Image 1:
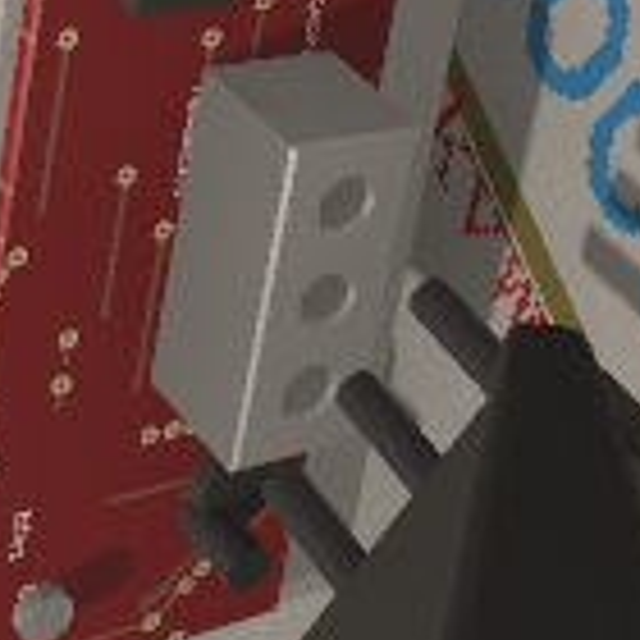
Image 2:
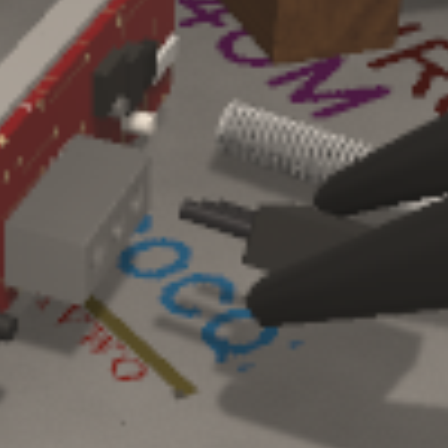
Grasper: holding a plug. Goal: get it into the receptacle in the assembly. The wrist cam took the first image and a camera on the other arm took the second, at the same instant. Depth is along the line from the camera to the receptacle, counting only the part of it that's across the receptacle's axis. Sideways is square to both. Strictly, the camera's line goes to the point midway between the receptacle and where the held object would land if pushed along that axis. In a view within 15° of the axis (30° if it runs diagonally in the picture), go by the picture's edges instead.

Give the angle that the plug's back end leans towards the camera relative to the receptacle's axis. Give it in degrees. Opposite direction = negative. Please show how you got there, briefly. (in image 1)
If it were straight, the plug would be seen about 49° from end-on
It's seen about 53° from end-on
Its back end leans 53 - 49 = 4° further from the camera, so its tip points nearer to the camera
So: -4
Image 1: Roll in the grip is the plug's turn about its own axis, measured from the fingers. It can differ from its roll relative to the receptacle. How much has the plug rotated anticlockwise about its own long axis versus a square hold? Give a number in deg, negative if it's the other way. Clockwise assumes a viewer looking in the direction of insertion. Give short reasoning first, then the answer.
Across its tip, its midline runs from [269, 499] to [440, 279]
Square in the fingers, that would run from [325, 498] to [386, 275]
So it's rolled about 32° clockwise
So: -32
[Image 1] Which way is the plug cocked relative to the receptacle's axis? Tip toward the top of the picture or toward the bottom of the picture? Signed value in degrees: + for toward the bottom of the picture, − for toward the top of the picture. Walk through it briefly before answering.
Tip at [355, 389]
10 mm back along its center line: [434, 483]
If it were straight, that would be at [437, 472]
The difference has a component of 9.9 px toward the bottom of the picture
At about 15.86 px/mm, that's 9.9 / 15.86 = 0.6 mm
Its back end leans asin(0.6 / 10) = 3° that way, so its tip points toward the top of the picture
So: -3
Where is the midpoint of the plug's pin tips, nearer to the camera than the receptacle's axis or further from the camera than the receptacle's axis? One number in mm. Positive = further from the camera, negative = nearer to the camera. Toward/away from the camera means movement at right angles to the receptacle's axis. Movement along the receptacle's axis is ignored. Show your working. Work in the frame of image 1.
Image 1: tip at [355, 389], receptacle at [327, 301]
Image 2: tip at [201, 209], receptacle at [118, 227]
Let g be the gap along the axis, d the offset away from image 1's camera, and s the offset downward in image 1
s ≈ 2.9 mm
In image 1 it looks 5.5 mm out along the axis: 0.74 g + 0.68 d - 0.01 s = 5.5
In image 2 it looks -5.9 mm across the axis (down is positive): 0.99 d - 0.12 s = -5.9
Solving: g = 12.6 mm, d = -5.6 mm
So: -5.6
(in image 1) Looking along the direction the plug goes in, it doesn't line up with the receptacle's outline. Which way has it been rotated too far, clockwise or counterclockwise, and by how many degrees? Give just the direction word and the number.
clockwise 32
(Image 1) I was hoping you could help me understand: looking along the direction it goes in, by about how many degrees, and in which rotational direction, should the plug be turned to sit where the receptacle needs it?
32° counterclockwise
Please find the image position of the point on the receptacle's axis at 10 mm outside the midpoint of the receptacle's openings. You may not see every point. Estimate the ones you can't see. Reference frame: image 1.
[401, 373]
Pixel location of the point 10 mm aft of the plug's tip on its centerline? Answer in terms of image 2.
[261, 228]
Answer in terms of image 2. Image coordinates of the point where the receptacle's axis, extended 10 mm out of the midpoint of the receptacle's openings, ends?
[179, 243]
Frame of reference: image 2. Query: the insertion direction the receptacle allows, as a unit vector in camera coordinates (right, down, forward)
[-0.91, -0.27, 0.32]
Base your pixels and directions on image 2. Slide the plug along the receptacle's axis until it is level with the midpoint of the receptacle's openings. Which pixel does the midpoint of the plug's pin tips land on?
[124, 189]
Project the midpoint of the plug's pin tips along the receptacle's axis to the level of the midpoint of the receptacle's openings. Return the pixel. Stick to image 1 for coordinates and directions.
[262, 294]
